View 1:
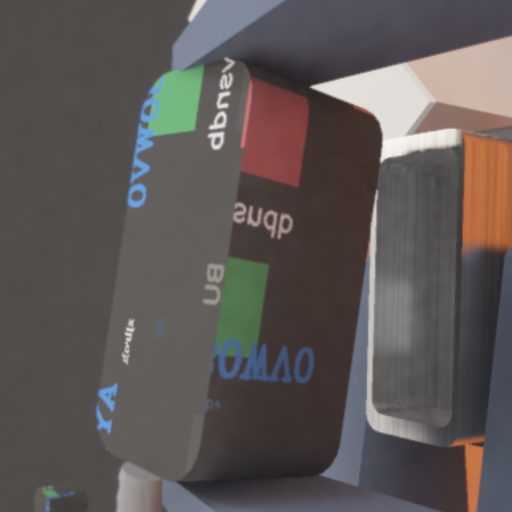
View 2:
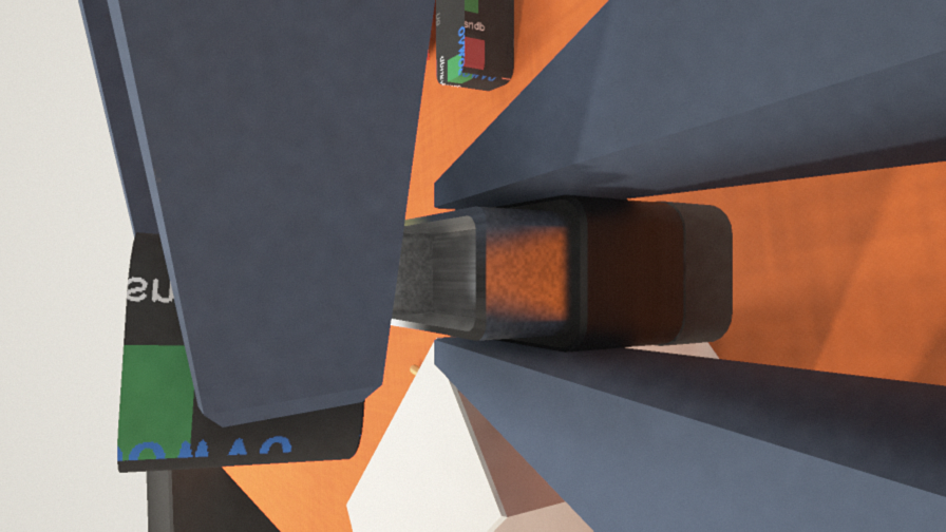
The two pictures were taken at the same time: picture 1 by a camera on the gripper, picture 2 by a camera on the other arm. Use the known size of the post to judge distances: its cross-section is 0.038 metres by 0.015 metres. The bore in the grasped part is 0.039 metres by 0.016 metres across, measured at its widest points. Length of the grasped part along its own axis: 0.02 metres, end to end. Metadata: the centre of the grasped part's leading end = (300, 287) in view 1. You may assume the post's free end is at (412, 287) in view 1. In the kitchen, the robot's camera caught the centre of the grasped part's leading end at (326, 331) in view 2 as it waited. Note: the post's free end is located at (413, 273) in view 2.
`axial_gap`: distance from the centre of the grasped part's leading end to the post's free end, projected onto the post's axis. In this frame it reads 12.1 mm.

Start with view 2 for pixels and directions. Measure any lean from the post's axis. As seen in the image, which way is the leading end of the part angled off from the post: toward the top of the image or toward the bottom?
bottom
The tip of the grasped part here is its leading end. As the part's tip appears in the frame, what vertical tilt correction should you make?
Tip tilted up
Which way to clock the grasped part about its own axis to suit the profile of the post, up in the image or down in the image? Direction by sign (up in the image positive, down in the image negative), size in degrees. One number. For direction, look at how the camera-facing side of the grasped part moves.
3
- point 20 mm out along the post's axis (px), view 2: (259, 273)
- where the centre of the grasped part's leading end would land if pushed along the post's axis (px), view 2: (414, 327)
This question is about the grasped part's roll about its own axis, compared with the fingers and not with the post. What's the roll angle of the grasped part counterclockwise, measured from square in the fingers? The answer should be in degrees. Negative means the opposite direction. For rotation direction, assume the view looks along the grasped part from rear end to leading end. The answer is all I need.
-3
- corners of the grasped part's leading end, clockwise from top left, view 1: (271, 120), (390, 104), (336, 486), (224, 443)
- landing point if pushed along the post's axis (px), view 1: (370, 288)
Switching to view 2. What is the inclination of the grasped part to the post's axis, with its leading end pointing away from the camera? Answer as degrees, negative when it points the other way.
-6
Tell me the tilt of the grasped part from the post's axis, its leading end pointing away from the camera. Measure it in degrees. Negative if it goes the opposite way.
-6
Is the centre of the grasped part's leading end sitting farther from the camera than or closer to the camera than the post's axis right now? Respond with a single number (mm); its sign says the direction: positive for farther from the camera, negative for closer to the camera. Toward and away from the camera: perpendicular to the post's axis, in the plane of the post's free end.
0
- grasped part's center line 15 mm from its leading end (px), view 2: (194, 328)
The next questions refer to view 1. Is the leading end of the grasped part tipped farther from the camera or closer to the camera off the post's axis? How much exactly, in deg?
farther, 4°
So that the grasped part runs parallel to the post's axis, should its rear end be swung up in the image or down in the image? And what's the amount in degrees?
down, 6°
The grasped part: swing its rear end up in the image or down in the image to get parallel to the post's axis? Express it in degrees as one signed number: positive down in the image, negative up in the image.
6
